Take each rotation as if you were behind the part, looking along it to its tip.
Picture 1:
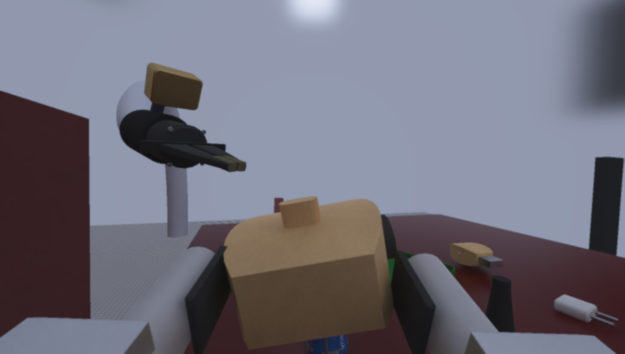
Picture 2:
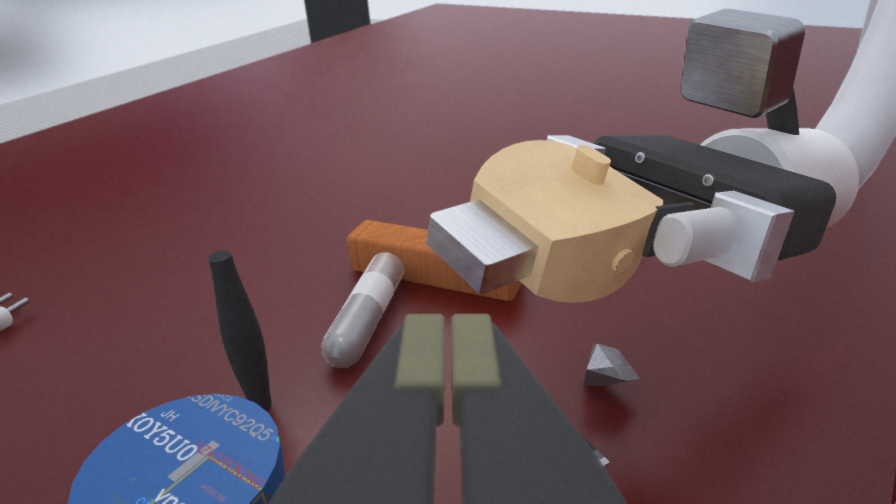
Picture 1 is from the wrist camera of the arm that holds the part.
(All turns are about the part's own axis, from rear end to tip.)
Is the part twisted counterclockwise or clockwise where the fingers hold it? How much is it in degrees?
12° counterclockwise
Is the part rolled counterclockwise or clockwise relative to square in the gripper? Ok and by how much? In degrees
12° counterclockwise
